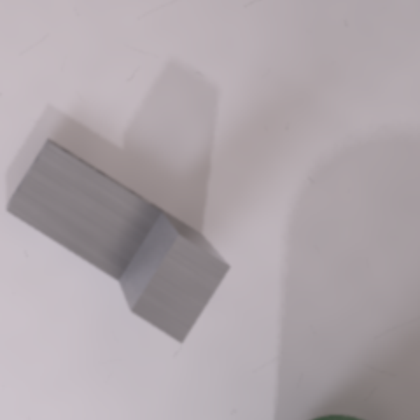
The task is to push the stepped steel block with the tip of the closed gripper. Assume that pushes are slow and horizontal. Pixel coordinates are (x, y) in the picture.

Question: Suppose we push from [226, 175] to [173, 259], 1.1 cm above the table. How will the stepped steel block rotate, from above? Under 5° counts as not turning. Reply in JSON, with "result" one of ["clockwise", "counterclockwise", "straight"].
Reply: {"result": "clockwise"}
